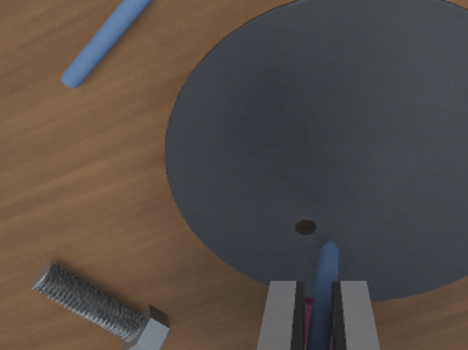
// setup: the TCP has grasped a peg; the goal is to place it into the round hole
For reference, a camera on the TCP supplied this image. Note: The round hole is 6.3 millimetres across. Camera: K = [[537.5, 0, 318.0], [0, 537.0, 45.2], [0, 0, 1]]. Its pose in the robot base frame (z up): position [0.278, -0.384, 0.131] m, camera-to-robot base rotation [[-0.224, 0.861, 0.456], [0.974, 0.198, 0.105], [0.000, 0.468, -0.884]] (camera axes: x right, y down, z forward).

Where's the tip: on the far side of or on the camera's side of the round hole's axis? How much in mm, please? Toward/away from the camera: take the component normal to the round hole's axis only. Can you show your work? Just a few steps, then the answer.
Tip at (330, 242), round hole at (305, 227)
Gap along the axis ≈ 7.5 mm
Pushed straight in, it lands at (330, 222)
Its miss has a component of 4.9 px towards the camera
Scale that way ≈ 2.46 px/mm
Offset = 4.9 / 2.46 = 2.0 mm
Answer: 2.0 mm to the camera's side
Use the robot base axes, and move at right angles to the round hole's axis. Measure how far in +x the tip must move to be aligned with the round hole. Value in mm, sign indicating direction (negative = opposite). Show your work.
Move right ≈ -7.3 mm, along [-0.22, 0.97, 0.00]
Move away from the camera ≈ 2.0 mm, along [0.97, 0.22, 0.00]
x: -7.3 × -0.22 + 2.0 × 0.97 = 3.5 mm
Answer: 3.5
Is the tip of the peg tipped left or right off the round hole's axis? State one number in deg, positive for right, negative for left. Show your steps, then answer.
Tip at (330, 242)
30 mm back along its center line: (318, 343)
If it were straight, that would be at (333, 344)
The difference has a component of 14.8 px left
At about 4.28 px/mm, that's 14.8 / 4.28 = 3.5 mm
Its tail end leans asin(3.5 / 30) = 7° that way, so its tip points right
Answer: 7
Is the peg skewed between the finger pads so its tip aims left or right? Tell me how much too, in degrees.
7° right
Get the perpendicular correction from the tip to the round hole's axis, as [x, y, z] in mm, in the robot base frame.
[3.6, -6.7, 0.0]
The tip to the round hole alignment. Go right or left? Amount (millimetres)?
7.3 mm left
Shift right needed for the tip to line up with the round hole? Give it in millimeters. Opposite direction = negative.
-7.3
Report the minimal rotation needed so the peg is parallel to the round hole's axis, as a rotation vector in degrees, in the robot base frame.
[-6, -1, 0]
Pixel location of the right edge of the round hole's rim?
(316, 227)
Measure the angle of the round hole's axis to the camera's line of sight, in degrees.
47
